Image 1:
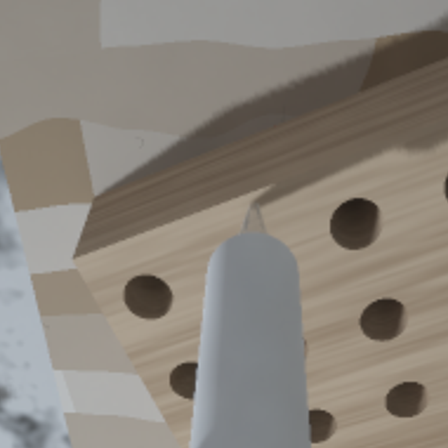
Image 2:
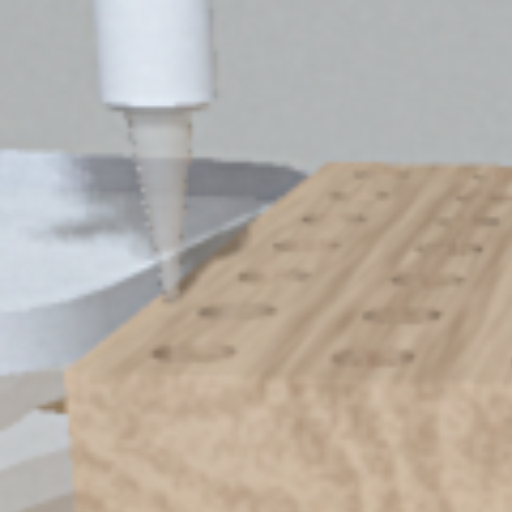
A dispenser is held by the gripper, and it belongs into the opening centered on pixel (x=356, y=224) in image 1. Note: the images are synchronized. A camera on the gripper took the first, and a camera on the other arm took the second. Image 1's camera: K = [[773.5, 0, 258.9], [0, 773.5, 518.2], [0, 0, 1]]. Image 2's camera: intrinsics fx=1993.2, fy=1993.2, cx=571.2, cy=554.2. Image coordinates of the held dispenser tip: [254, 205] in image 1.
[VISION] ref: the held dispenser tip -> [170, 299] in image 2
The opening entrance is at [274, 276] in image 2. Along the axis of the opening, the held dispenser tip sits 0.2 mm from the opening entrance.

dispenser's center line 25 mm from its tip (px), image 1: [253, 274]
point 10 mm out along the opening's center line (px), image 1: [361, 250]
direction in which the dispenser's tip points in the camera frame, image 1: [0.00, -0.72, 0.70]
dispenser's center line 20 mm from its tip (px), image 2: [161, 144]
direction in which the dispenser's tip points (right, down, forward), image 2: [-0.01, 0.94, 0.35]
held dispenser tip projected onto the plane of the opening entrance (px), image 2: [171, 301]
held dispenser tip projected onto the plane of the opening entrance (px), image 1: [254, 205]
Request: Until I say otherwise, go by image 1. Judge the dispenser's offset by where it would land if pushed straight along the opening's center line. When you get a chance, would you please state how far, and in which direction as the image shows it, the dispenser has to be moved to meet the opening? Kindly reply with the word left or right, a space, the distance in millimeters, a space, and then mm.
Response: right 18.1 mm
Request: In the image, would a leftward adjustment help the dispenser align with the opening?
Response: No
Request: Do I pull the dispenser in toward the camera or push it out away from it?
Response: Push it out away from the camera, 6.1 mm.
